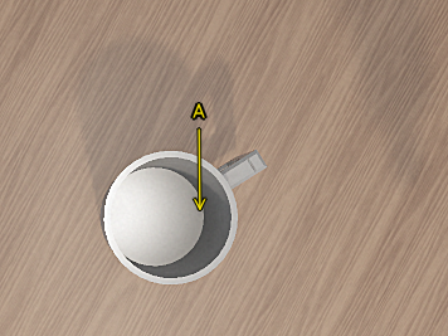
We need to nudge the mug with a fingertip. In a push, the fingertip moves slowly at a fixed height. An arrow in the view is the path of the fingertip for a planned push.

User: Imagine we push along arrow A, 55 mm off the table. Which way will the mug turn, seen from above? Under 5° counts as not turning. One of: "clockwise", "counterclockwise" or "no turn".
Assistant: clockwise

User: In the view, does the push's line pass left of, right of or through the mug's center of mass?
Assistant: Right of it

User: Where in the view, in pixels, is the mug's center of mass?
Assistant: (168, 211)

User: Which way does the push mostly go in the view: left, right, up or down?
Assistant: down

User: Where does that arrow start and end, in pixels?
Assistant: From (199, 129) to (199, 209)
